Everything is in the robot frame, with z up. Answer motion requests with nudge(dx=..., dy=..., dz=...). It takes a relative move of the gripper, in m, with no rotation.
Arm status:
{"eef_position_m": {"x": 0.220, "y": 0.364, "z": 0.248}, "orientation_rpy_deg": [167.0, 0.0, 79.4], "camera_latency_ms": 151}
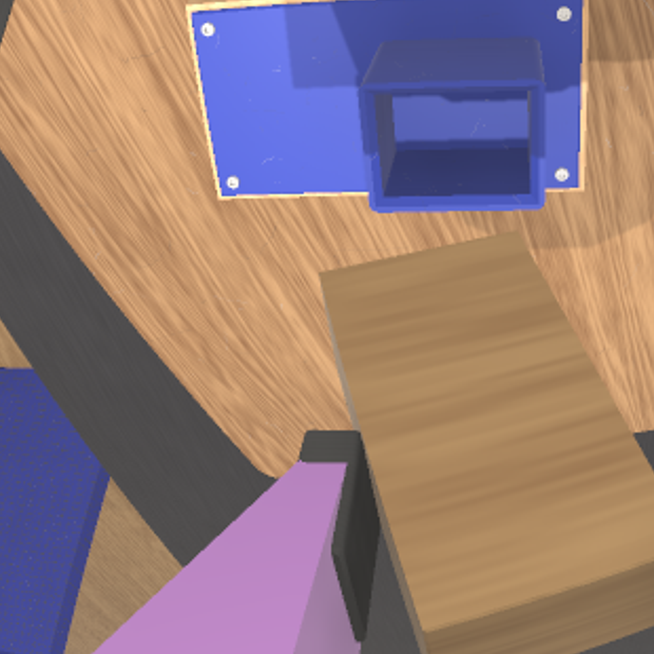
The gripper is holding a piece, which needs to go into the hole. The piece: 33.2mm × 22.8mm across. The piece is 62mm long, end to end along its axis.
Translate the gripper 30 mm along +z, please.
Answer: nudge(dx=0.000, dy=0.000, dz=0.030)

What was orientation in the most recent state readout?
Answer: [167.0, 0.0, 79.4]
